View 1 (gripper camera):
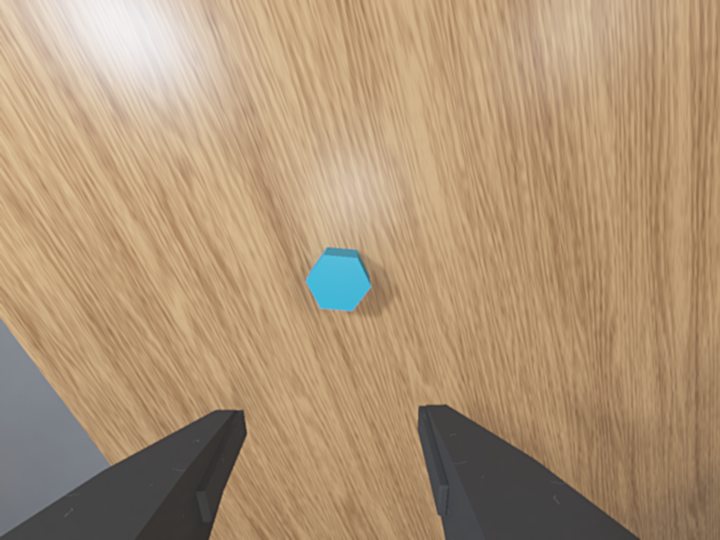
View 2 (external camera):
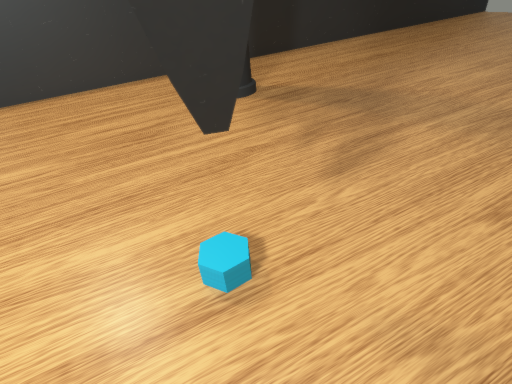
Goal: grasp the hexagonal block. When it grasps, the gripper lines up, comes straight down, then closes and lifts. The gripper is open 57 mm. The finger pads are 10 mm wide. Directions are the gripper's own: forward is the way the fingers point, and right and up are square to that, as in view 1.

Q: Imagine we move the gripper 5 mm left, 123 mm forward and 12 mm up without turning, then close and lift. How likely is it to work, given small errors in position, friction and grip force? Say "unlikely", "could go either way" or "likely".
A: likely
